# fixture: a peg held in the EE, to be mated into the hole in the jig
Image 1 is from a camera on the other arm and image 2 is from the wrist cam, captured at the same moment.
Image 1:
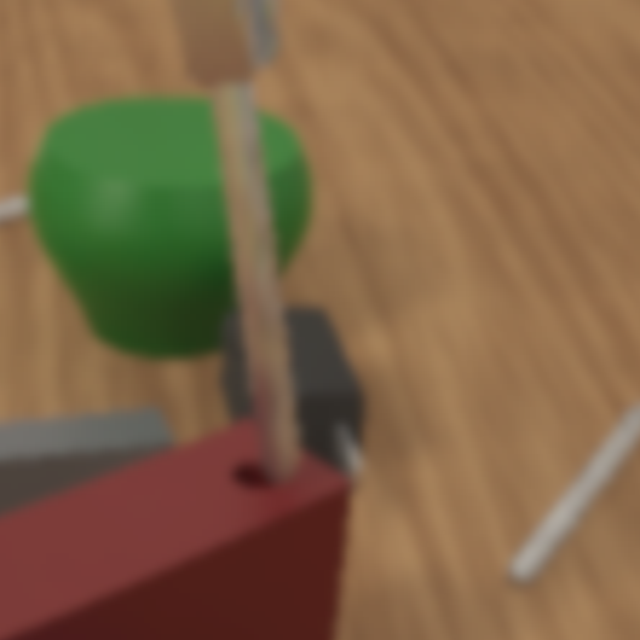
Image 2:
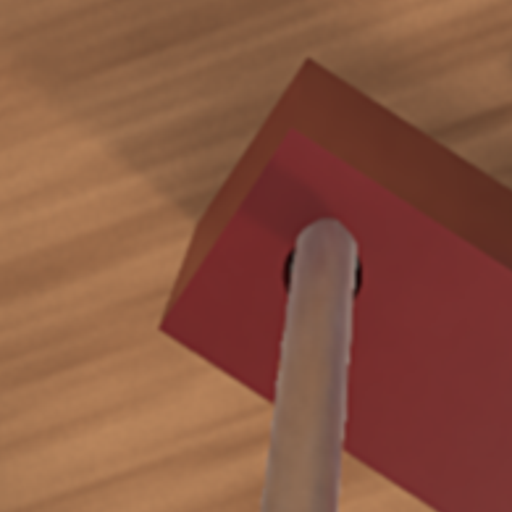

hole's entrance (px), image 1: [256, 475]
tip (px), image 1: [282, 478]
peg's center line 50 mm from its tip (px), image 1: [241, 157]
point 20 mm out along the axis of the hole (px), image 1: [265, 356]
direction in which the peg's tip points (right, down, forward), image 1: [0.18, 0.94, 0.28]
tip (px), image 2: [327, 235]
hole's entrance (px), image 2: [322, 275]
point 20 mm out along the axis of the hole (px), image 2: [316, 334]
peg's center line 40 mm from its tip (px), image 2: [305, 447]
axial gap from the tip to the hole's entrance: 0.5 mm
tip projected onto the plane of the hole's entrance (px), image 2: [327, 234]
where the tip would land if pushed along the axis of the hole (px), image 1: [281, 481]

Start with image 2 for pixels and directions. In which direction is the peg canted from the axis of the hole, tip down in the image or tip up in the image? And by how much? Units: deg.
up, 10°

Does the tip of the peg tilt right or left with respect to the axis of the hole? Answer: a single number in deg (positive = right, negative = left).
1

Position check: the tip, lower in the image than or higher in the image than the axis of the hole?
higher

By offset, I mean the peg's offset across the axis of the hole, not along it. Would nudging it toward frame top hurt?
Yes

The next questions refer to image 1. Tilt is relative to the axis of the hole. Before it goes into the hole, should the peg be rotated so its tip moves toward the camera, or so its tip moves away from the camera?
It should be rotated so its tip moves away from the camera.

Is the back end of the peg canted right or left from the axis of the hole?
left

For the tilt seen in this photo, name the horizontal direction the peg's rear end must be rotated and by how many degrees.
Right, 10°
